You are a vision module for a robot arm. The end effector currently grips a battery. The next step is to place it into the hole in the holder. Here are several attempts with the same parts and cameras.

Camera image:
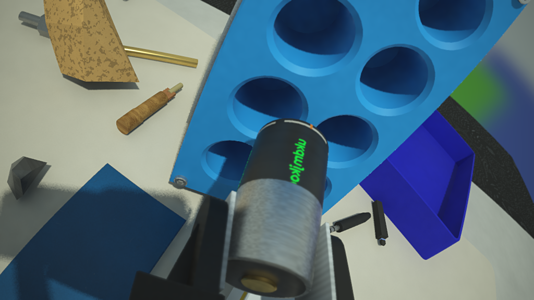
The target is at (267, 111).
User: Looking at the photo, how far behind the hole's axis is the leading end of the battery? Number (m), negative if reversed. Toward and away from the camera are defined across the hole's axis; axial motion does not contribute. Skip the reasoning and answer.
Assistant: +0.0057
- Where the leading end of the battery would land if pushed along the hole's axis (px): (291, 123)

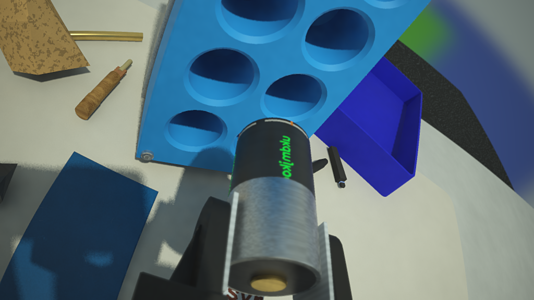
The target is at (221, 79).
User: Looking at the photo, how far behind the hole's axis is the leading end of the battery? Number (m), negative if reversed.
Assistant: +0.0092
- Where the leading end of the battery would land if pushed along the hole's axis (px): (261, 90)

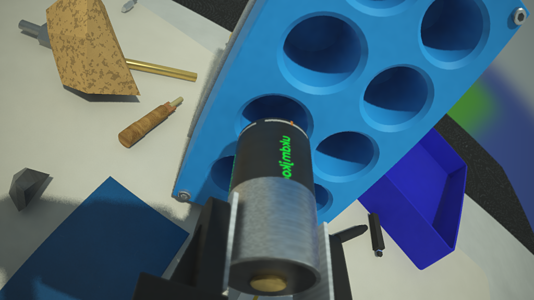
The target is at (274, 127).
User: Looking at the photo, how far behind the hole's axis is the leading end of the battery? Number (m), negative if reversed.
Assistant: 0.0000
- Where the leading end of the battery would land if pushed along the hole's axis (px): (274, 127)

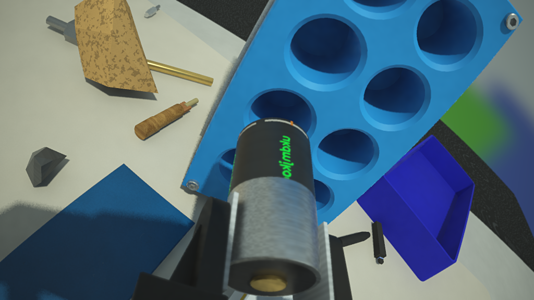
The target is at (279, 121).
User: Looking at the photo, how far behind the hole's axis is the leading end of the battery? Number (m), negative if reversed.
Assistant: -0.0021
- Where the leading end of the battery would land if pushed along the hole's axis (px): (277, 116)

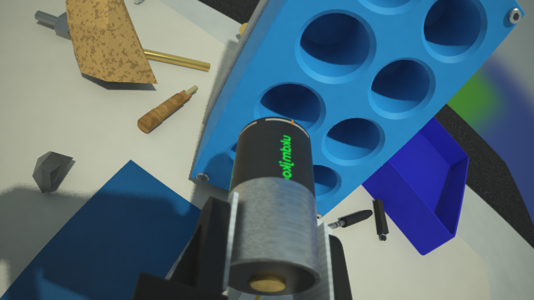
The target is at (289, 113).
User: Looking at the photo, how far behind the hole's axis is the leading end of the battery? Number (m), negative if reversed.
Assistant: -0.0031
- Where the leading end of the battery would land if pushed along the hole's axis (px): (276, 106)

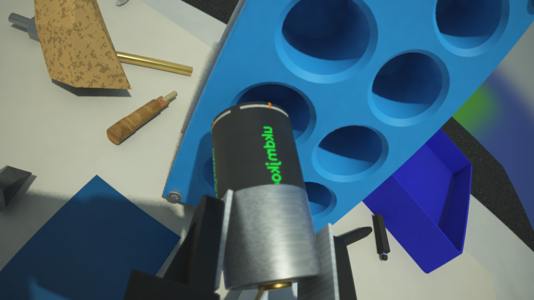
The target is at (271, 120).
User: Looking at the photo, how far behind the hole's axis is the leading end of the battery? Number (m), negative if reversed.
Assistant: -0.0010
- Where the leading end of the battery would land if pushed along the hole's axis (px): (251, 116)

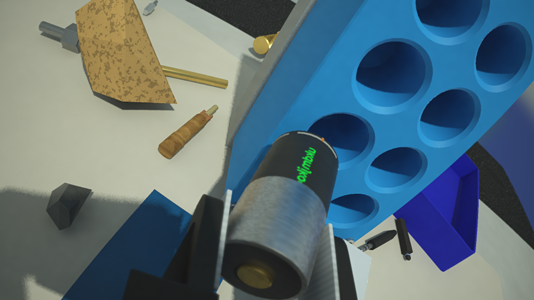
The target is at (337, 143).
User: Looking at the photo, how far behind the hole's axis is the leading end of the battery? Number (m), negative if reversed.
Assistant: -0.0036
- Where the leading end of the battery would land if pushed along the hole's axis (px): (302, 142)

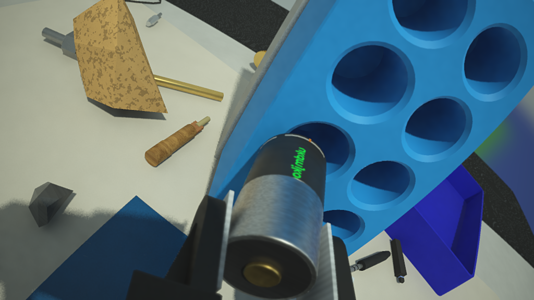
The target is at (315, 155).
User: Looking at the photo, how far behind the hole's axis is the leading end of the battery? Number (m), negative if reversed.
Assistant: +0.0009
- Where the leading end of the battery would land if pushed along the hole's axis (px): (291, 157)
